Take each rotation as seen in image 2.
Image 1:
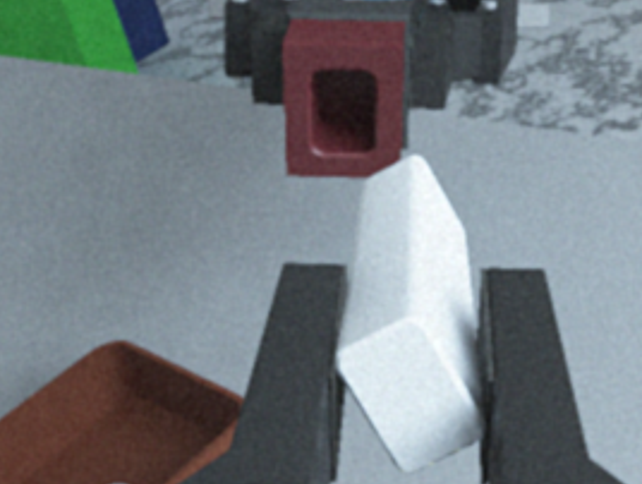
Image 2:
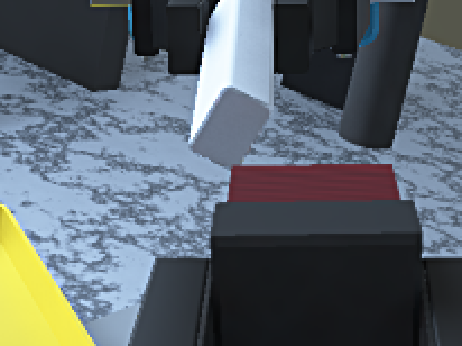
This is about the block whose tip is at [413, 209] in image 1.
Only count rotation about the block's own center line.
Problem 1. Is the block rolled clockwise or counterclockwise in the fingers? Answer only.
Clockwise
